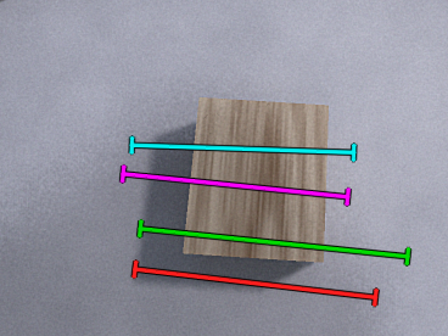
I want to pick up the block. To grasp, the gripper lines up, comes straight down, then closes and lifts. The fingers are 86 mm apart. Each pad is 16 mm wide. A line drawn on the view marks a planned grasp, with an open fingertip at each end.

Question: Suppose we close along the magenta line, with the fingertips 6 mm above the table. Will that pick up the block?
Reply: Yes
